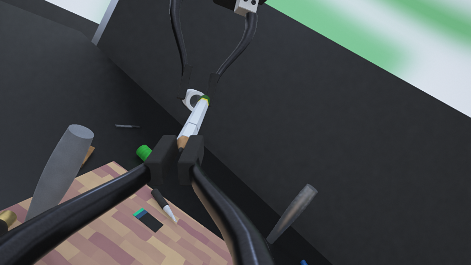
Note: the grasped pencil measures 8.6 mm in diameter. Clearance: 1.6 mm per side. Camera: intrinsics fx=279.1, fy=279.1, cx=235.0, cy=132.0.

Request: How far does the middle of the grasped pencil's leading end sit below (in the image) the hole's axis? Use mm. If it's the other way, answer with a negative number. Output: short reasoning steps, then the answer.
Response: Leading end at (204, 99), hole at (196, 101)
Gap along the axis ≈ 10.3 mm
Pushed straight in, it lands at (202, 99)
Its miss has a component of 2.7 px toward the top of the picture
Scale that way ≈ 1.2 px/mm
Offset = 2.7 / 1.2 = 2.3 mm
Answer: -2.3
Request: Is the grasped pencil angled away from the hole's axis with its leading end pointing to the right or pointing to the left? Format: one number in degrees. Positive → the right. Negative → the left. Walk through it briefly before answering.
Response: Leading end at (204, 99)
50 mm back along its center line: (196, 117)
If it were straight, that would be at (217, 106)
The difference has a component of 20.4 px to the left
At about 1.56 px/mm, that's 20.4 / 1.56 = 13.1 mm
Its rear end leans asin(13.1 / 50) = 15° that way, so its leading end points to the right
Answer: 15
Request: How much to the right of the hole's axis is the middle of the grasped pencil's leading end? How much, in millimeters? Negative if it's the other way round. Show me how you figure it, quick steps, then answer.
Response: Leading end at (204, 99), hole at (196, 101)
Gap along the axis ≈ 10.3 mm
Pushed straight in, it lands at (202, 99)
Its miss has a component of 6.2 px to the right
Scale that way ≈ 1.19 px/mm
Offset = 6.2 / 1.19 = 5.2 mm
Answer: 5.2
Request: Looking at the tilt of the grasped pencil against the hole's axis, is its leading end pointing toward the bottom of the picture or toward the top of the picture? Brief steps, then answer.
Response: Leading end at (204, 99)
50 mm back along its center line: (196, 117)
If it were straight, that would be at (217, 106)
The difference has a component of 11.0 px toward the bottom of the picture
At about 1.57 px/mm, that's 11.0 / 1.57 = 7.0 mm
Its rear end leans asin(7.0 / 50) = 8° that way, so its leading end points toward the top of the picture
Answer: Up
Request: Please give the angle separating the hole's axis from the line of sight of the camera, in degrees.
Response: 9
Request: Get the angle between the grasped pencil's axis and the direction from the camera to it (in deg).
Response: 14
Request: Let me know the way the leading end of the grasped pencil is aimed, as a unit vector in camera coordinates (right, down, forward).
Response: [0.00, -0.33, 0.94]
